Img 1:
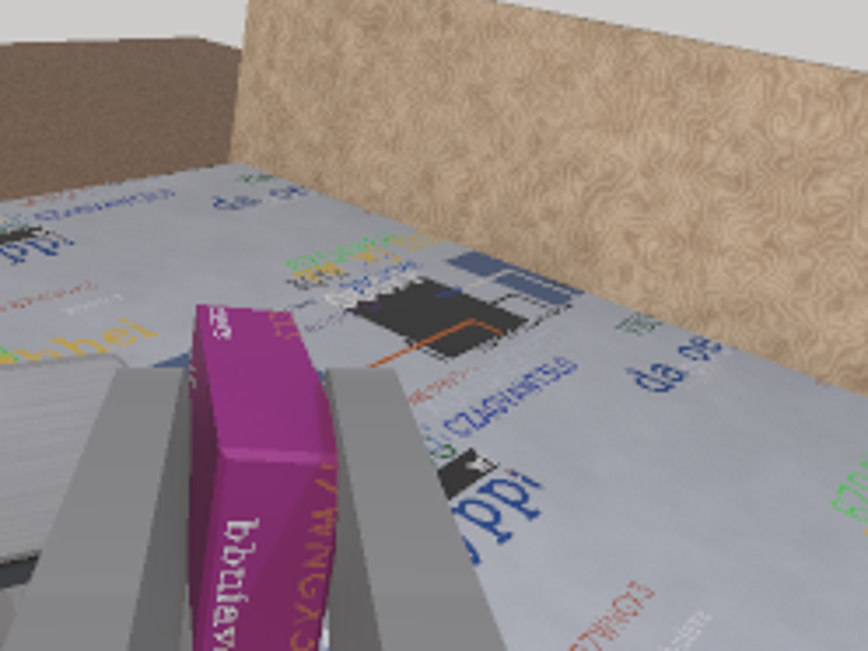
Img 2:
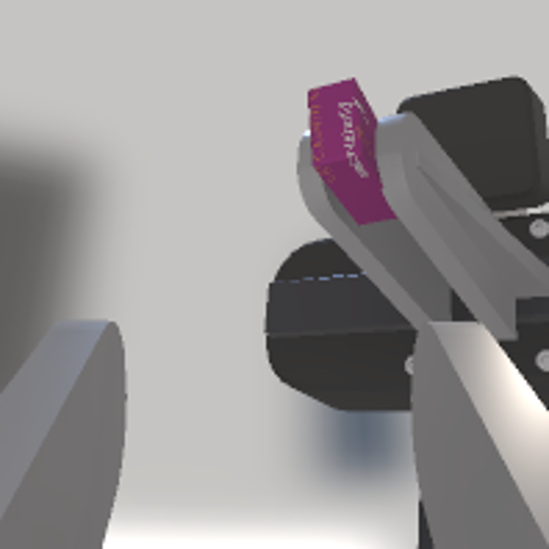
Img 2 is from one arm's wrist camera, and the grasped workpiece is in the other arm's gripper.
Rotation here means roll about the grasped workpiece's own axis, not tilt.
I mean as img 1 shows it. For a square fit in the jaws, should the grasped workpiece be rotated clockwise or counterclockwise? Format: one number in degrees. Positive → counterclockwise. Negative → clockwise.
7.0
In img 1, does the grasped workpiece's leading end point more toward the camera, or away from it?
away
